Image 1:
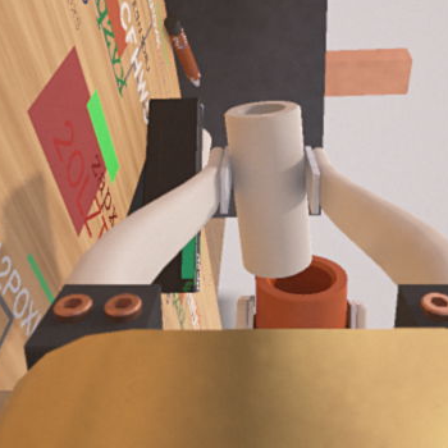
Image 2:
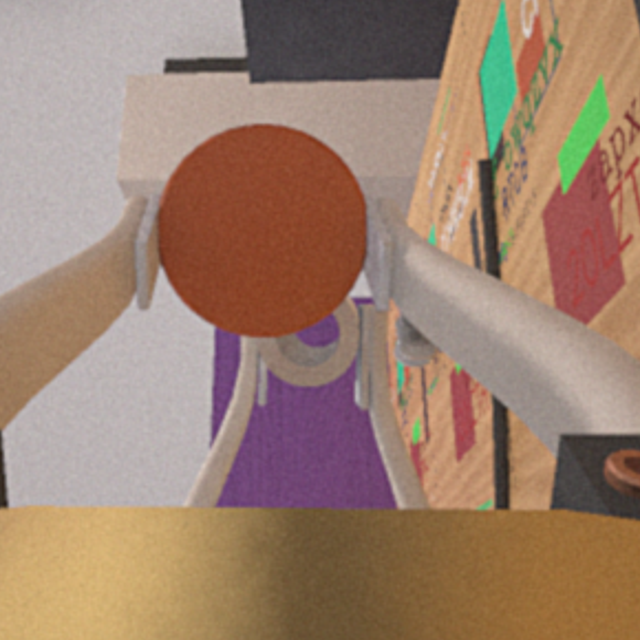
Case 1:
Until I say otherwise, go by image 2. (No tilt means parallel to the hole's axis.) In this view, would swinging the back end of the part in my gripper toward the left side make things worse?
No

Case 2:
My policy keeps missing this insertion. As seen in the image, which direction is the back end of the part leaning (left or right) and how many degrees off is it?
Right, 5 degrees

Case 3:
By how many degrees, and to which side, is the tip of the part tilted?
5° to the left

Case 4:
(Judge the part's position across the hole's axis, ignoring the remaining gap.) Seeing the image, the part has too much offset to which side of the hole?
The right

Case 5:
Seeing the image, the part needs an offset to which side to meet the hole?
The left

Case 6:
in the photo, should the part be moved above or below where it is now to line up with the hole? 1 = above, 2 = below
1

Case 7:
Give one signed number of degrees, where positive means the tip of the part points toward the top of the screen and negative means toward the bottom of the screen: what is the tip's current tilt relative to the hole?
2
